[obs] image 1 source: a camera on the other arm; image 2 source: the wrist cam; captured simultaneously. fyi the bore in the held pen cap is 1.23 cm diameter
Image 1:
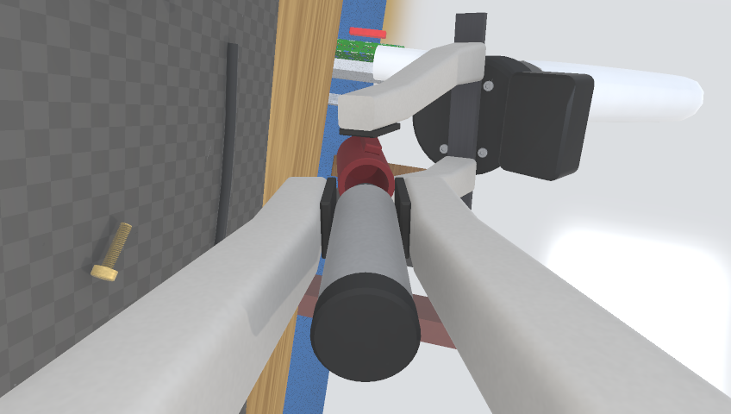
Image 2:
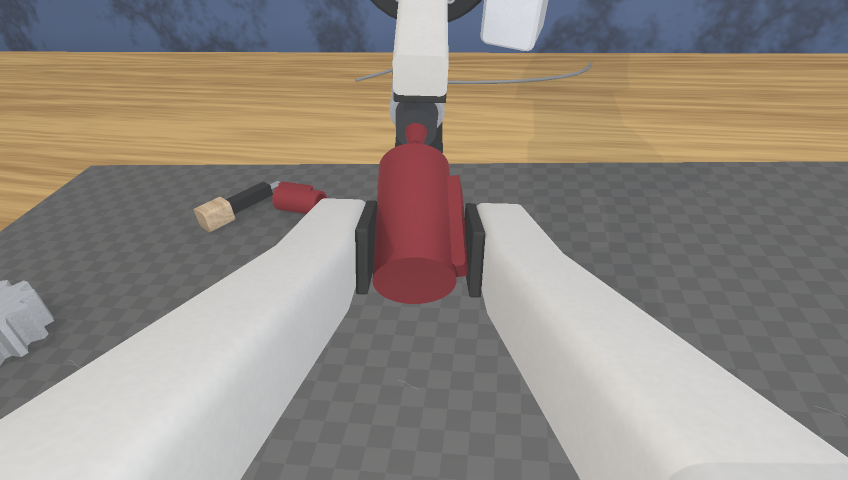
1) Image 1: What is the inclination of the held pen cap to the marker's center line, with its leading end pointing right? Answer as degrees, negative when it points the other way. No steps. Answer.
4
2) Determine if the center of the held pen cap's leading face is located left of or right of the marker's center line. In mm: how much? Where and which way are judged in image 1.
0.3 mm right
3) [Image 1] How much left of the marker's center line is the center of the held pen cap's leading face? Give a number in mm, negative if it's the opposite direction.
-0.3
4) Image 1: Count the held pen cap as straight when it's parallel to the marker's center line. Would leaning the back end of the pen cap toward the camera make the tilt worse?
Yes
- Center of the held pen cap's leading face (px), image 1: (366,186)
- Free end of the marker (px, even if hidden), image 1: (365,195)
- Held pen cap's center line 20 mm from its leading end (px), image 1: (361,166)
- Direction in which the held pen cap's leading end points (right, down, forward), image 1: [0.07, 0.36, -0.93]
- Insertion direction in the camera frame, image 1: [0.00, 0.33, -0.95]
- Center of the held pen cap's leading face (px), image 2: (414,169)
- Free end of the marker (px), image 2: (415,145)
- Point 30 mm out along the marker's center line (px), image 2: (411,239)
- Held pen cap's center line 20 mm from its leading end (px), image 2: (414,239)
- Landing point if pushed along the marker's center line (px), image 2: (415,144)
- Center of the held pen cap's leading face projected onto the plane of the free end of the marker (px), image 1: (366,195)
